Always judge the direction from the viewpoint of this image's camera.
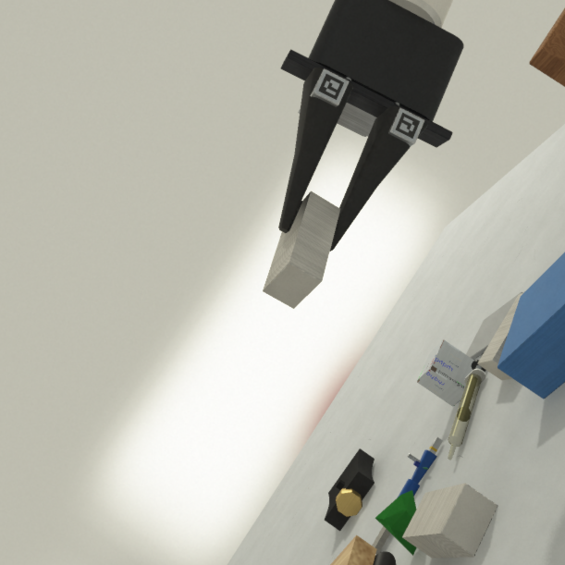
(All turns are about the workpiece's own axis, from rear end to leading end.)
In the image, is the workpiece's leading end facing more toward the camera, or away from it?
Toward
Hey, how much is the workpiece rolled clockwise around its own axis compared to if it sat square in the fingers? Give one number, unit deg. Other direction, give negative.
7
